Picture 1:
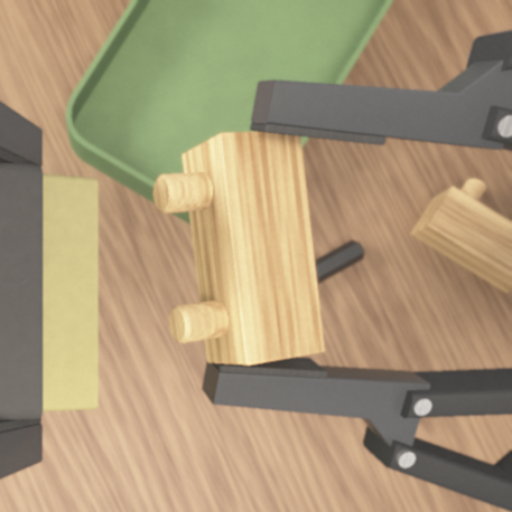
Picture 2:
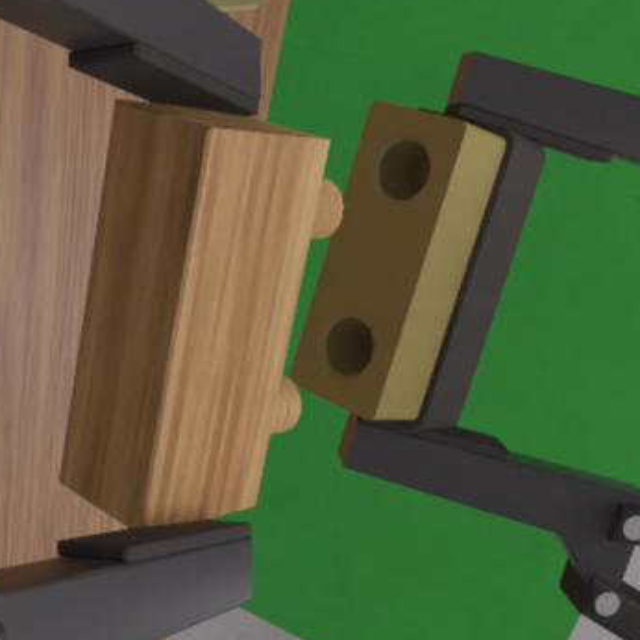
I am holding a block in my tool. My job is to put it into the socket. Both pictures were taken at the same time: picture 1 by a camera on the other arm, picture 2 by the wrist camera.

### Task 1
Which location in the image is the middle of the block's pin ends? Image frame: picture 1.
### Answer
(169, 259)
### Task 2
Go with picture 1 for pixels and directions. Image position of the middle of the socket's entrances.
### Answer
(81, 296)
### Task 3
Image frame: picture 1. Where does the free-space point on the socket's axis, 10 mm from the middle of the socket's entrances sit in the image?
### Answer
(122, 297)
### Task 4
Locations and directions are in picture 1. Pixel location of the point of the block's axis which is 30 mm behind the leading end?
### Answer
(278, 247)
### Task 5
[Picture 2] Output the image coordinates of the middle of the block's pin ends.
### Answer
(301, 307)
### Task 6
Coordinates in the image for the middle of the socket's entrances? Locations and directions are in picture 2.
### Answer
(372, 259)
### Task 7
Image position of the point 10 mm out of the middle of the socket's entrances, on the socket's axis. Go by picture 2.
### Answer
(335, 251)
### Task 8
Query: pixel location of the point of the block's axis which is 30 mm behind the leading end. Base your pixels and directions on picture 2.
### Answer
(145, 320)
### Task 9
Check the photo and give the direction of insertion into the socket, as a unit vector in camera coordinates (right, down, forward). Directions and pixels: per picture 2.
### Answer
[0.62, 0.04, 0.79]
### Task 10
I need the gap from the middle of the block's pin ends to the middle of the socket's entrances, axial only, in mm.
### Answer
19.6 mm
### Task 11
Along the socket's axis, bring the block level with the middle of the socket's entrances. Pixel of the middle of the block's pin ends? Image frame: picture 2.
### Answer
(377, 317)
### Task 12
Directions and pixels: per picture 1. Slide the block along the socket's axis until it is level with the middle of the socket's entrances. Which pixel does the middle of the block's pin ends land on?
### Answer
(88, 256)
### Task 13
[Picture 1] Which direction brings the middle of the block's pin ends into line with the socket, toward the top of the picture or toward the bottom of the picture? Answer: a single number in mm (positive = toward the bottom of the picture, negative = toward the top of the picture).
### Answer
9.0
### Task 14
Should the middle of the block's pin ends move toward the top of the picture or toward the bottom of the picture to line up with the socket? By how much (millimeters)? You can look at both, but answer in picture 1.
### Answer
Down, 9.0 mm
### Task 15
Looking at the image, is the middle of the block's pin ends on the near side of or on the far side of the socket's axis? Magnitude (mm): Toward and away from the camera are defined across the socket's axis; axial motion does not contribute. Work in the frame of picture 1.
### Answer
Near side, 3.5 mm
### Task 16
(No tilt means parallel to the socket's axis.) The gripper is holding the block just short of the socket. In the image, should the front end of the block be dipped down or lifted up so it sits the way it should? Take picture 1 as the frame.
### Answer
up
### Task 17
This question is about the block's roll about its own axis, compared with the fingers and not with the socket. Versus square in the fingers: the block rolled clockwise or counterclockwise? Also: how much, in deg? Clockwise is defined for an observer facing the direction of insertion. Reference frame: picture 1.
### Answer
Clockwise, 19.9°
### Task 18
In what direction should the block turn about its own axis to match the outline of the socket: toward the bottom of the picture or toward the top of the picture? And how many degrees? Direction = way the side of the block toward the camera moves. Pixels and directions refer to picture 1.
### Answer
Up, 0.1°
